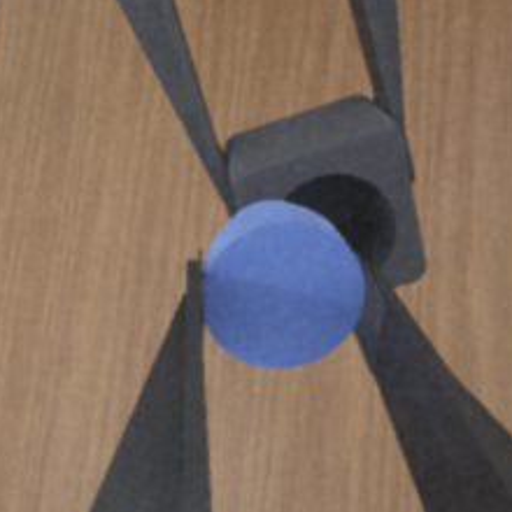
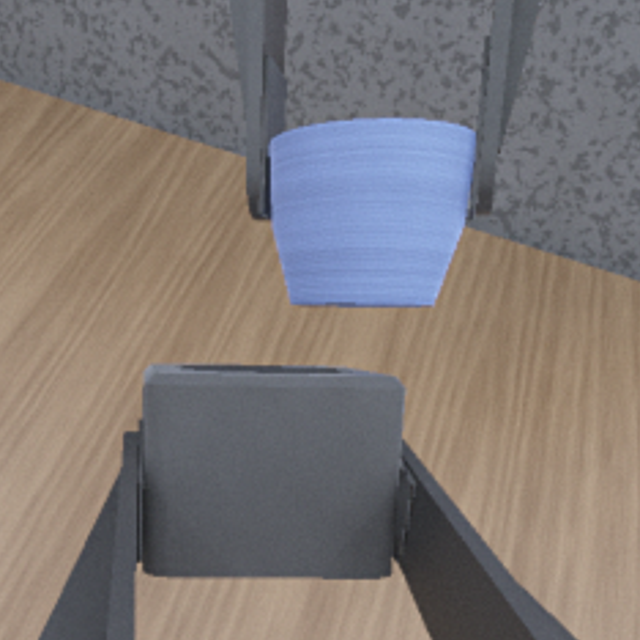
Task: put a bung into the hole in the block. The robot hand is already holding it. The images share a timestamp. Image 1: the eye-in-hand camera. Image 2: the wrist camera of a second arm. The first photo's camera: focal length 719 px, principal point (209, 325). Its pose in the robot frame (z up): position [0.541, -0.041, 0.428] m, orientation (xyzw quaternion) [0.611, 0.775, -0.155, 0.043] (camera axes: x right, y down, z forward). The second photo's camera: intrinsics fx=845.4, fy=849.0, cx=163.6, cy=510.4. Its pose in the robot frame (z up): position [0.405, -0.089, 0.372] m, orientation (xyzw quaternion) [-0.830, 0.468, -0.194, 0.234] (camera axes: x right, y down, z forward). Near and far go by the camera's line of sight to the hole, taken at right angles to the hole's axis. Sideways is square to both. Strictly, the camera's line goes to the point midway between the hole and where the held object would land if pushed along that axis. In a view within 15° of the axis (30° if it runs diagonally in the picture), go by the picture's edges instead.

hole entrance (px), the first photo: (332, 236)
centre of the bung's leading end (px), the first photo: (269, 249)
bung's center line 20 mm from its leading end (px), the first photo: (281, 294)
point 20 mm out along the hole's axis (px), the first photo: (351, 276)
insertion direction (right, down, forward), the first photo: [-0.03, -0.49, 0.87]
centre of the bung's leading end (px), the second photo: (360, 305)
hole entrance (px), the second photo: (262, 368)
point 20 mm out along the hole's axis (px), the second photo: (268, 233)
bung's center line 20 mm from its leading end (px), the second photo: (370, 159)
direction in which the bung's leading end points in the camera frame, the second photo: [-0.02, 0.98, 0.21]
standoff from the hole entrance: 9.6 mm
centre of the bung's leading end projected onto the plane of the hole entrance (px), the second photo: (356, 372)
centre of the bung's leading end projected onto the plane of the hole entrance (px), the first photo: (265, 231)
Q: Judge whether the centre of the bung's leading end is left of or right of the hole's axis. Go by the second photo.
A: right
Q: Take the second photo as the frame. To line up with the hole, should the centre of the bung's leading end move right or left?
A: left
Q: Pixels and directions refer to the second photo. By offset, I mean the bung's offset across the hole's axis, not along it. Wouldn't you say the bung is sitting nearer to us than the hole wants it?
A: Yes
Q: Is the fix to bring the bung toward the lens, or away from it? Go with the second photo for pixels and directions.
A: Away from the lens, 3.0 mm.
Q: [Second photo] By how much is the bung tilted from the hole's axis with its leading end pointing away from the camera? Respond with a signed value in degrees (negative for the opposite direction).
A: 0
